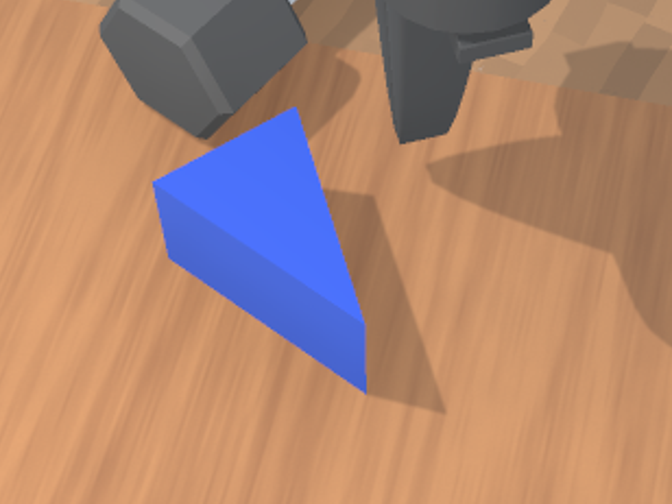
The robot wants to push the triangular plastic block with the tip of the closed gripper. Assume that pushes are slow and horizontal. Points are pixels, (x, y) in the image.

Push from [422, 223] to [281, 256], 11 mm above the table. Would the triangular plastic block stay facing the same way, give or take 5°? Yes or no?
Yes
